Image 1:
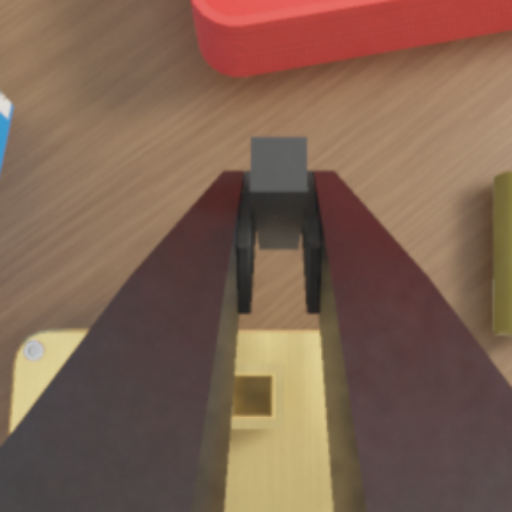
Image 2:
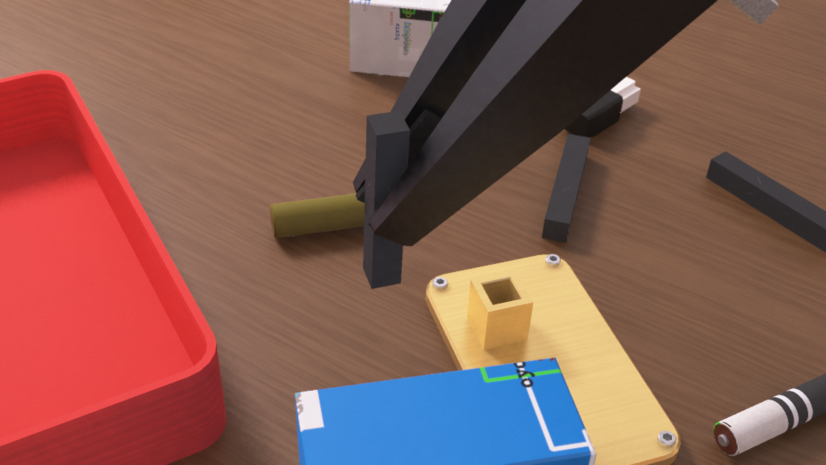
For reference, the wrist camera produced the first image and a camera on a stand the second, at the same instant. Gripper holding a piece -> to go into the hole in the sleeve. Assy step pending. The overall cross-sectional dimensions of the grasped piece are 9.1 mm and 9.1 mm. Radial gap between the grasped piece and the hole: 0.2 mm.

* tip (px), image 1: (278, 229)
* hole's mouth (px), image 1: (252, 395)
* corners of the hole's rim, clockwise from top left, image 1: (232, 375), (272, 375), (272, 416), (231, 416)
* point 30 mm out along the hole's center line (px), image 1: (250, 397)
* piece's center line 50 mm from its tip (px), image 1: (278, 173)
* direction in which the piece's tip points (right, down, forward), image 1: [0.00, 0.22, 0.98]
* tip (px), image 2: (381, 275)
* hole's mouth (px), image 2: (501, 290)
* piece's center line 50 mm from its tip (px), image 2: (387, 141)
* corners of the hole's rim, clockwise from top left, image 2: (482, 283), (510, 277), (521, 297), (493, 303)
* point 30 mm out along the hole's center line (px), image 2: (511, 216)
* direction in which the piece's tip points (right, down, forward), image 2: [-0.05, 0.75, 0.66]
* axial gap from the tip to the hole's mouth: 11 mm
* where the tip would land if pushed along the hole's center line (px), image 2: (381, 301)
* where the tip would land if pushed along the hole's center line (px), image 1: (277, 238)

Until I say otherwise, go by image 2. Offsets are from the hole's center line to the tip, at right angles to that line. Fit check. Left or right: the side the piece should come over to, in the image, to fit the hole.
Right

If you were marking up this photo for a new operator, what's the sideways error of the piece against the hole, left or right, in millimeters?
Left, 37 mm

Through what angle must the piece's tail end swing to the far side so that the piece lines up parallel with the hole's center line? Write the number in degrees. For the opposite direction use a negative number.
1

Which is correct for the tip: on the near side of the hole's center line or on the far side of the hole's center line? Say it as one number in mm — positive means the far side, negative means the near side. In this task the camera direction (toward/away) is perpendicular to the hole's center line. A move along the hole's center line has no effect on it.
-9

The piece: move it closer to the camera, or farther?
Farther

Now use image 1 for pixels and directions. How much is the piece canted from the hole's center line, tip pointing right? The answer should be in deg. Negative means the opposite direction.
1

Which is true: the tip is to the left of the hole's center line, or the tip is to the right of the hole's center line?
right
